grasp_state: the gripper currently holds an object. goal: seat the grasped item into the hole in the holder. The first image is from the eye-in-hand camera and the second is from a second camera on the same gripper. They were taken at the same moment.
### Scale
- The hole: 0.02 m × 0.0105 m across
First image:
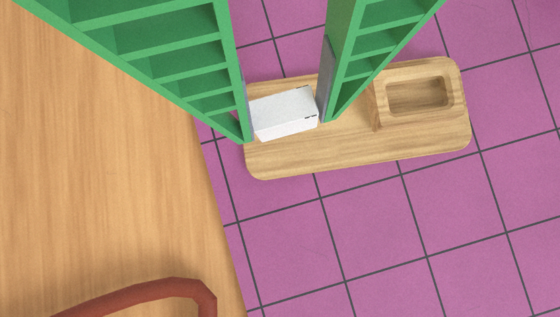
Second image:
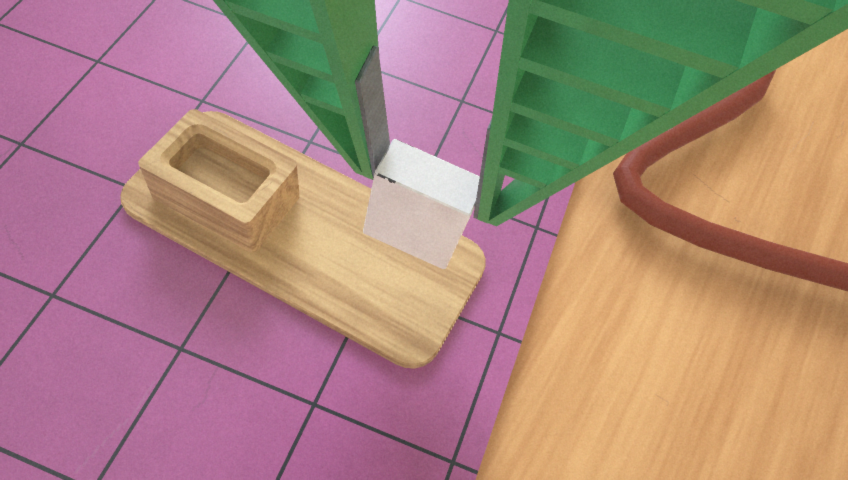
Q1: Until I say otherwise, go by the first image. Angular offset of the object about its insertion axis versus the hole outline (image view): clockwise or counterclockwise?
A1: counterclockwise
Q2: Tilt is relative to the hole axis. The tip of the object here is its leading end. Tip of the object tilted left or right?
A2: Right
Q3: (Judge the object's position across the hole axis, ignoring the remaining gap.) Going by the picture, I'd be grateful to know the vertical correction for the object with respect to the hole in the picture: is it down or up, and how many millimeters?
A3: Up, 11 mm
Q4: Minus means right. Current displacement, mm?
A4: 44 mm
